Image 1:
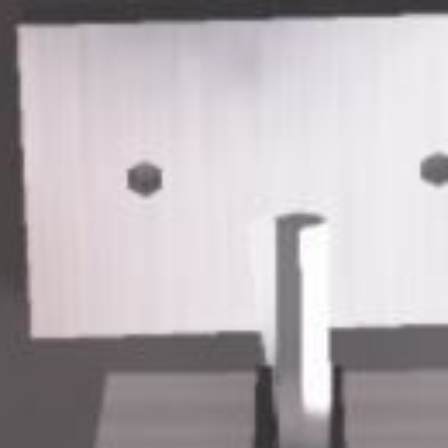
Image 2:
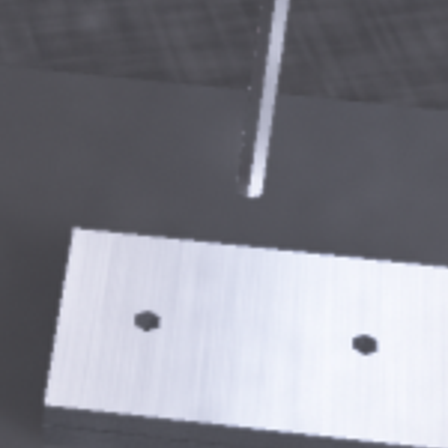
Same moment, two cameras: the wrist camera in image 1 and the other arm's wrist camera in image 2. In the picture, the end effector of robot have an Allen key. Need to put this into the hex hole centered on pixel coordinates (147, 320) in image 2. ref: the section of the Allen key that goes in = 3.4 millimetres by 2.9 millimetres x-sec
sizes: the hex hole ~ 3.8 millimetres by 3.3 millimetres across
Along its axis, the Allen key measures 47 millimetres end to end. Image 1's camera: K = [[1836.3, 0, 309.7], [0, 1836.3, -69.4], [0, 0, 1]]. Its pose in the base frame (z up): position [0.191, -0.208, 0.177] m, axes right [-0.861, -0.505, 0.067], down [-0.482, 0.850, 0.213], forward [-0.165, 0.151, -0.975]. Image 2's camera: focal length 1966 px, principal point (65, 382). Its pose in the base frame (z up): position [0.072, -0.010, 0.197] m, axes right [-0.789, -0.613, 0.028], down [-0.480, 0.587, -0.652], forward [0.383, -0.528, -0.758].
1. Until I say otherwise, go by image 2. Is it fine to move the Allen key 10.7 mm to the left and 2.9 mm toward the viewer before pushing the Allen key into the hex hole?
No. Swing the Allen key's tail end 3° toward the viewer, pivoting on its tip. Then make that move, and push it straight in.
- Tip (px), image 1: (268, 232)
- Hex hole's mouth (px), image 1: (144, 178)
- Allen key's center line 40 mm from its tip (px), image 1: (298, 440)
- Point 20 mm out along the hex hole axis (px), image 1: (140, 260)
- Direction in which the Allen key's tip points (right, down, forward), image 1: [-0.07, -0.16, 0.98]
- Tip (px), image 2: (249, 189)
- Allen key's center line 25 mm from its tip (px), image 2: (272, 18)
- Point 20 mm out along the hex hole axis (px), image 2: (157, 209)
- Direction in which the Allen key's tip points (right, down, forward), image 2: [-0.04, 0.69, 0.72]
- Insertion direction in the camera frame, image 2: [-0.03, 0.65, 0.76]
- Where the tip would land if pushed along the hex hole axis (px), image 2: (232, 313)
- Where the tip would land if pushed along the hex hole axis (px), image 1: (257, 146)
